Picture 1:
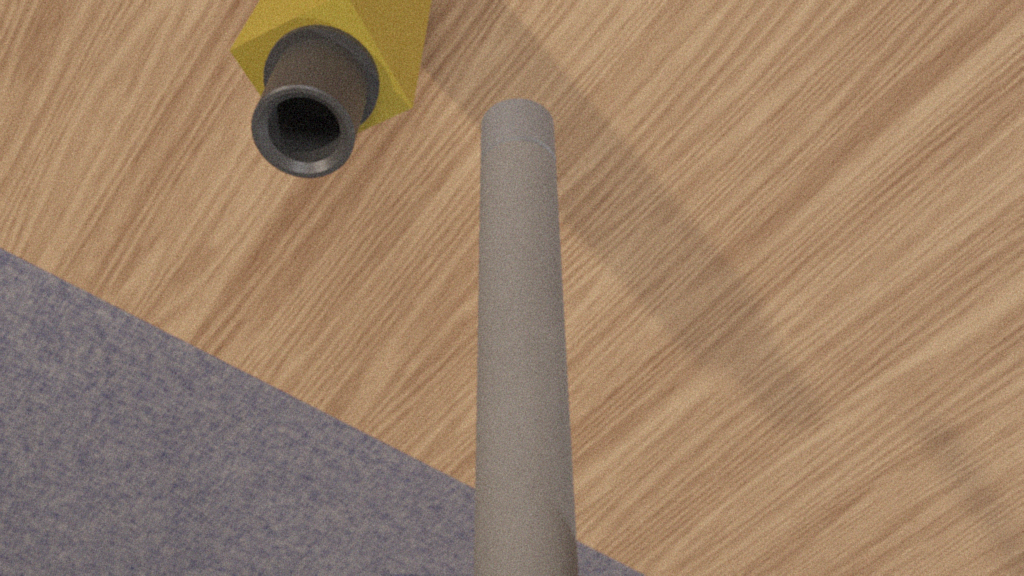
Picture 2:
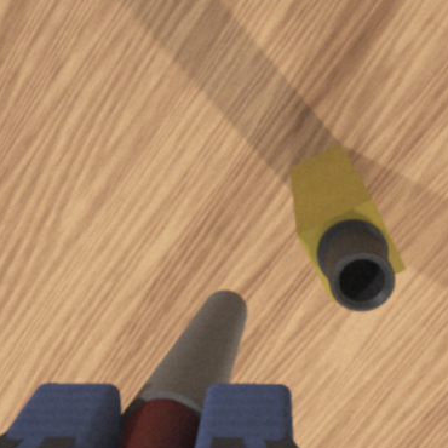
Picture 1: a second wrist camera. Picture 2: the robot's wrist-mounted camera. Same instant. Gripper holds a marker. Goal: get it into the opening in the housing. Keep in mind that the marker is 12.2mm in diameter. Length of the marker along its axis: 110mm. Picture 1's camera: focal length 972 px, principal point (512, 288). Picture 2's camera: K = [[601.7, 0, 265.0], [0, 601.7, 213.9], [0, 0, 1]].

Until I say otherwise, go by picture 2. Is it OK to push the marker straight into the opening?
Not yet. Tilt the marker's tail end 15° away from the viewer, pivoting on its leading end. Move the marker 37.7 mm to the right and 2.9 mm toward the viewer. Then push it straight in.
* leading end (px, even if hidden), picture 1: (517, 122)
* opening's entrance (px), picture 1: (302, 134)
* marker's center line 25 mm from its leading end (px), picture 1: (519, 233)
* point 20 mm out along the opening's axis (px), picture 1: (281, 191)
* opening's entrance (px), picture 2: (362, 282)
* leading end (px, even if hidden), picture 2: (225, 311)
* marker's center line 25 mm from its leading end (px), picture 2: (215, 332)
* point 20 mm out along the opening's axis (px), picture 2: (374, 315)
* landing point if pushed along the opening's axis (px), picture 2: (227, 301)
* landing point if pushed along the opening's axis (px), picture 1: (516, 106)
